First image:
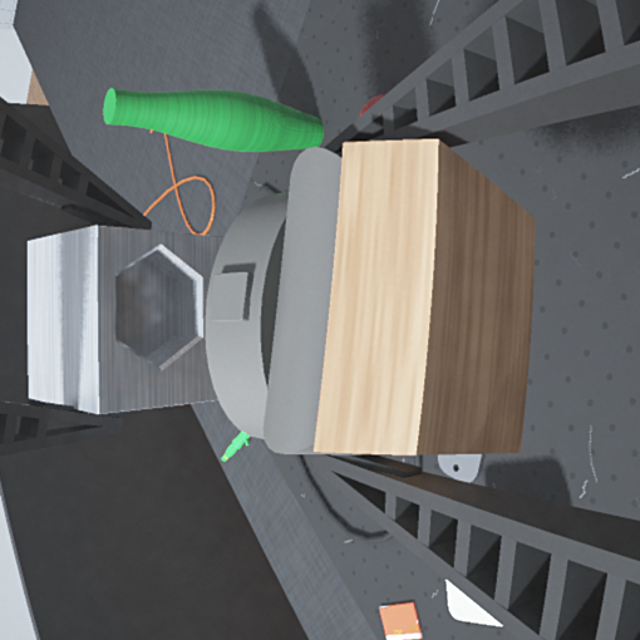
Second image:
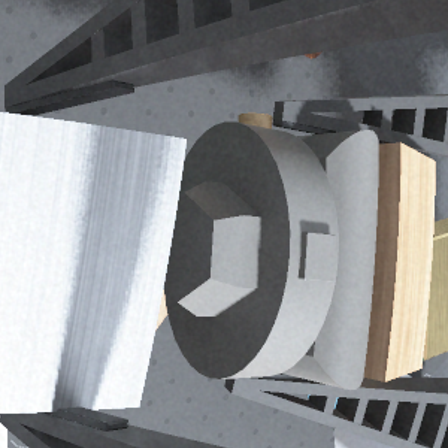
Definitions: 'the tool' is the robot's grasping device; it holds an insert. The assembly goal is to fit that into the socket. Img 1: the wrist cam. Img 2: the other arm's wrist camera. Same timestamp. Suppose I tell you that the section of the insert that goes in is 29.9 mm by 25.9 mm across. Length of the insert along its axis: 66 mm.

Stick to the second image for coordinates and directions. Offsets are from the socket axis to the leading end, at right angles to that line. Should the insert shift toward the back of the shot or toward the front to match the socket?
Toward the front

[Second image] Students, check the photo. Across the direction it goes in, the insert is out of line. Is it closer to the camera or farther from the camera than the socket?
Farther

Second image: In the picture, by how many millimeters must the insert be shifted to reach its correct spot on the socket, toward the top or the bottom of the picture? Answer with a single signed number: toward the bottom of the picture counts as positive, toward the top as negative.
-1 mm

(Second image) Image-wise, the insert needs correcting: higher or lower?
Higher
